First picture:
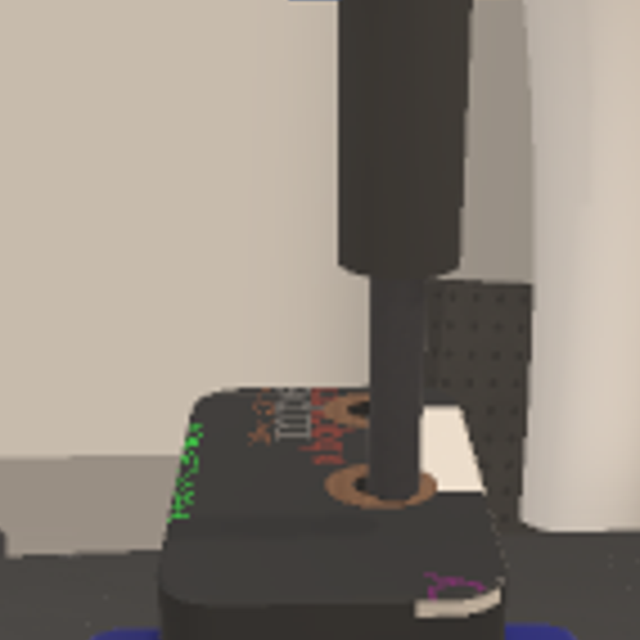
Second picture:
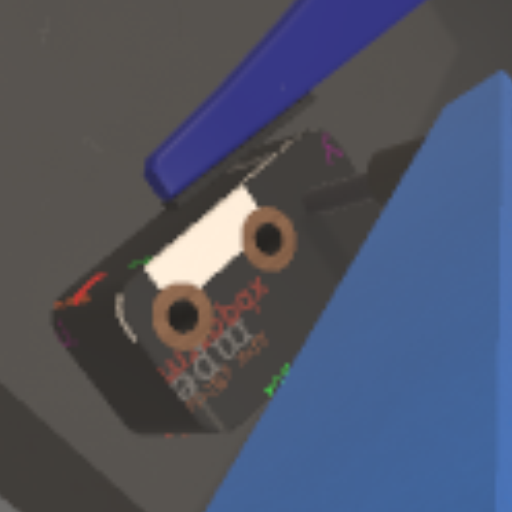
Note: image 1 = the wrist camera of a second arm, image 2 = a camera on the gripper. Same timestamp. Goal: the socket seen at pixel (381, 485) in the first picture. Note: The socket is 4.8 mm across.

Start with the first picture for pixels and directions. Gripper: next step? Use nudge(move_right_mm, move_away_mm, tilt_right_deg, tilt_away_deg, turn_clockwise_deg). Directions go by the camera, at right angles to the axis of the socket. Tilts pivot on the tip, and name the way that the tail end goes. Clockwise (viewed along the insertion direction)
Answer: nudge(-1.0, 7.8, -1, 2, 0)
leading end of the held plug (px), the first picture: x=393, y=495
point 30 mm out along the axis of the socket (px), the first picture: x=384, y=100
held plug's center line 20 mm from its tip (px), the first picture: x=399, y=233
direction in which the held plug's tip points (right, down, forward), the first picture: [0.00, 0.87, 0.49]
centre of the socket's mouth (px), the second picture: x=268, y=239
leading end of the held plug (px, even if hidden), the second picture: x=311, y=202
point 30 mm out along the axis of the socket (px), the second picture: x=401, y=208
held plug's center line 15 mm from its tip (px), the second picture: x=377, y=183
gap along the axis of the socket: 2.5 mm
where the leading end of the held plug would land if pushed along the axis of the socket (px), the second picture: x=301, y=205
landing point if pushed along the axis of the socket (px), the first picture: x=393, y=524
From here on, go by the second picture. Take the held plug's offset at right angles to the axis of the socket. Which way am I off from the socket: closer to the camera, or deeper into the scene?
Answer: Deeper into the scene.
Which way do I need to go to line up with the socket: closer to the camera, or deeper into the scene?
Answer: Closer to the camera.
